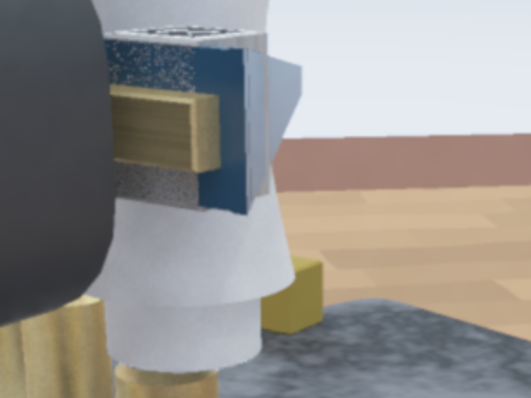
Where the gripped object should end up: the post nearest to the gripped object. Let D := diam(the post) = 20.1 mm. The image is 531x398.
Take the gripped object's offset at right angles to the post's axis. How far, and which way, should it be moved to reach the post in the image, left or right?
3.7 mm left
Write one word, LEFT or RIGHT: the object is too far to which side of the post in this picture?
RIGHT
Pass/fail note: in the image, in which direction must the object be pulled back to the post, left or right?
Left
